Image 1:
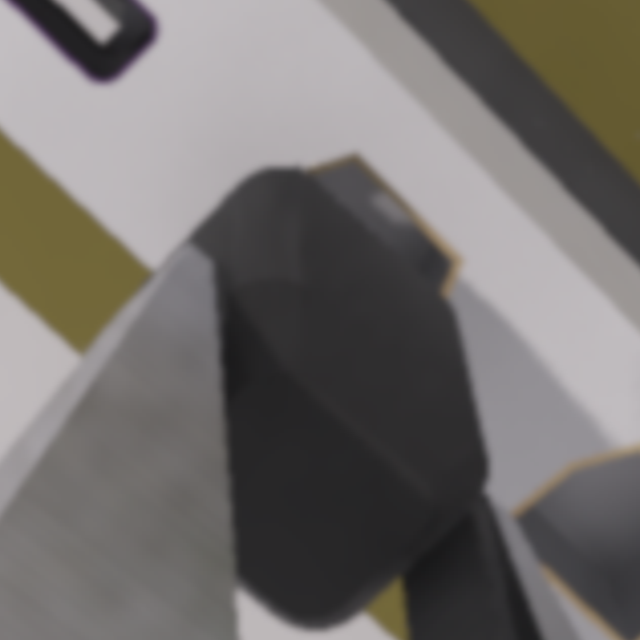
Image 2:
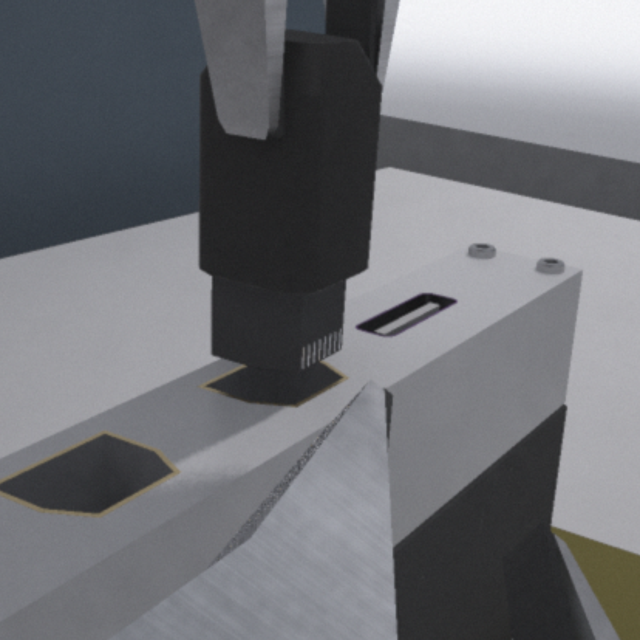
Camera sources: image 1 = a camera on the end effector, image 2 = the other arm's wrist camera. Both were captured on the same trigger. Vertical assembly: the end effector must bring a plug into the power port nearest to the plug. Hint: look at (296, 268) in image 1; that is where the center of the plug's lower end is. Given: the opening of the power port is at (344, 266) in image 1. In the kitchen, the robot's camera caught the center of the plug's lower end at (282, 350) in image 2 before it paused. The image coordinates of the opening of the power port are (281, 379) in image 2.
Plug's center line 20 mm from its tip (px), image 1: (295, 350)
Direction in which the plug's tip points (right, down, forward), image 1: [0.00, -0.37, 0.93]
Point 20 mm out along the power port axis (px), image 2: (281, 254)
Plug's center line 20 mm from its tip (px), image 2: (287, 226)
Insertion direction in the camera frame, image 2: [-0.07, 0.89, 0.46]
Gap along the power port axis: 3.0 mm
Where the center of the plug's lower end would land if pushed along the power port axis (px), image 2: (282, 368)
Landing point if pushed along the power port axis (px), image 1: (296, 256)

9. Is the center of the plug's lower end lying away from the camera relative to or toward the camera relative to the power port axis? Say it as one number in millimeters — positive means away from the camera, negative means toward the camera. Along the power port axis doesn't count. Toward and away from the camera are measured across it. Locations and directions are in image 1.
-1.1

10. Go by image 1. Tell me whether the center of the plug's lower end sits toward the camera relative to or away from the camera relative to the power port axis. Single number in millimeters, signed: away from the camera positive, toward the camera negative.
-1.1

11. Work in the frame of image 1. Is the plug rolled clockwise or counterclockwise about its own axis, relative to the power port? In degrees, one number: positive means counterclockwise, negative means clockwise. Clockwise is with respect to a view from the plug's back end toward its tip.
4

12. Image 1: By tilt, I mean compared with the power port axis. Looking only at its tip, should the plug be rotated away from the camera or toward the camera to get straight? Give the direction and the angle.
Toward the camera, 2°
